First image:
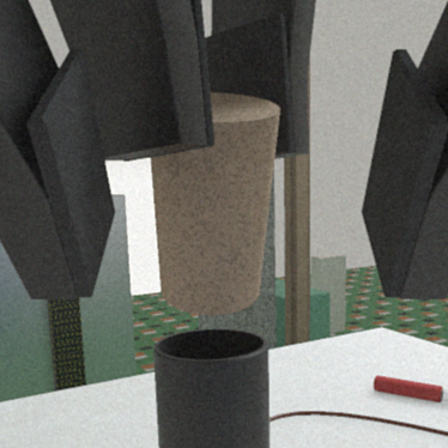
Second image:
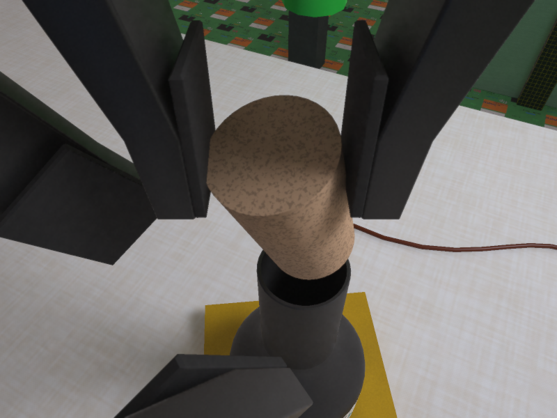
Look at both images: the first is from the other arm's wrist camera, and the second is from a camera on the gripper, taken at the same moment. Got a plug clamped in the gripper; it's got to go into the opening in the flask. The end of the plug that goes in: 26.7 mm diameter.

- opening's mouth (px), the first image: (211, 343)
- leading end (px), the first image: (210, 288)
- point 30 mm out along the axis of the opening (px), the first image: (207, 225)
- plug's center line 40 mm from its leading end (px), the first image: (213, 129)
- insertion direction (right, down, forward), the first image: [0.02, 0.98, 0.18]
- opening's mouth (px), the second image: (303, 266)
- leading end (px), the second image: (310, 237)
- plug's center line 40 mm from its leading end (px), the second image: (276, 164)
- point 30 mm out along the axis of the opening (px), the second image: (308, 202)
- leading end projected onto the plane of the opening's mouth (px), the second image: (308, 264)
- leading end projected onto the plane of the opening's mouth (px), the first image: (212, 341)

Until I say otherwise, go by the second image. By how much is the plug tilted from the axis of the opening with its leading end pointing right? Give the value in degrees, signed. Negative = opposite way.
12

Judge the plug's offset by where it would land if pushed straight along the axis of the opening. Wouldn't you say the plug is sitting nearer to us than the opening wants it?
No

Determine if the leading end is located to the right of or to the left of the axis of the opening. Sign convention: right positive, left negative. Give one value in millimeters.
1.4

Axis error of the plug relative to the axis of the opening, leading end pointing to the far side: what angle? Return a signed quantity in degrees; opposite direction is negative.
16

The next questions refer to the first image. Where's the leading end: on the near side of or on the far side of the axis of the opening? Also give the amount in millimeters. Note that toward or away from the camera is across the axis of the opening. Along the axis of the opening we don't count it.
far side, 1.7 mm

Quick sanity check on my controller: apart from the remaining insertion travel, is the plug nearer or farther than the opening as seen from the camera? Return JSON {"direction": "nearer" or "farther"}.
{"direction": "farther"}
